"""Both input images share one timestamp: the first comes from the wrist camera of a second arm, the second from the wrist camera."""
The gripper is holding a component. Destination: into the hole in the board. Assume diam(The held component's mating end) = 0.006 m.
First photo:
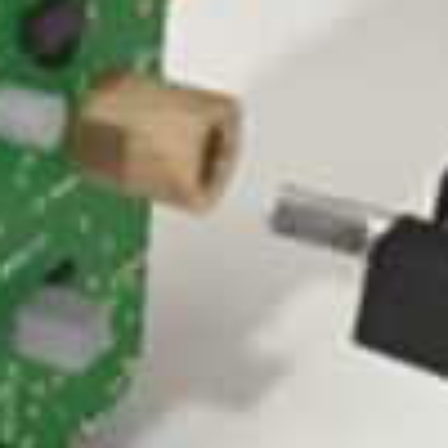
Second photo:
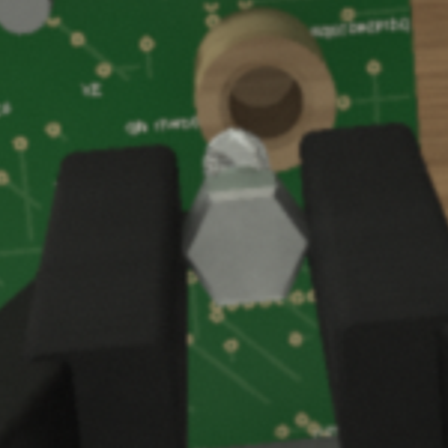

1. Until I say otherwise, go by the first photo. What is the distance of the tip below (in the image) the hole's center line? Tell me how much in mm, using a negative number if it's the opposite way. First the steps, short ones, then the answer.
Tip at (277, 208), hole at (216, 155)
Gap along the axis ≈ 9.3 mm
Pushed straight in, it lands at (201, 187)
Its miss has a component of 34.7 px down in the image
Scale that way ≈ 8.99 px/mm
Offset = 34.7 / 8.99 = 3.9 mm
Final answer: 3.9
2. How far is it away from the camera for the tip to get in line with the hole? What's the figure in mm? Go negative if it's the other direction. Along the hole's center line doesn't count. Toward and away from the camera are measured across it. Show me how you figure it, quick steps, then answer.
The first photo: tip at (277, 208), hole at (216, 155)
The second photo: tip at (236, 159), hole at (266, 105)
Let g be the gap along the axis, d the offset away from the first photo's camera, and s the offset downward in the first photo
s ≈ 3.9 mm
In the first photo it looks 7.9 mm out along the axis: 0.93 g + 0.36 d = 7.9
In the second photo it looks -3.8 mm across the axis (right is positive): 0.83 d - 0.56 s = -3.8
Solving: g = 9.2 mm, d = -1.9 mm
Final answer: 1.9
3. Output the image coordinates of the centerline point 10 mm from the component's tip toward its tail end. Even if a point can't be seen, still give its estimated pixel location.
(361, 231)
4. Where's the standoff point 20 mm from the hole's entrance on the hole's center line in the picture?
(382, 200)
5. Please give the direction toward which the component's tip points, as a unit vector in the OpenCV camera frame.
[-0.89, -0.23, 0.39]
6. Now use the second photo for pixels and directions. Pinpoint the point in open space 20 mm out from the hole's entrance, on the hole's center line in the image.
(278, 162)
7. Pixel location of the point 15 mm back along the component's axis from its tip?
(242, 209)
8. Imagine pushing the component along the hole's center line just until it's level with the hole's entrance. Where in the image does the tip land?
(233, 133)
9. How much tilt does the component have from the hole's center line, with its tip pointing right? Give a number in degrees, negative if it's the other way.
0
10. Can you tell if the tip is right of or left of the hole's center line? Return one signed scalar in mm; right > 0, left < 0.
-3.3
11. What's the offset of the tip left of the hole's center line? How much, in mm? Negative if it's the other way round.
3.3
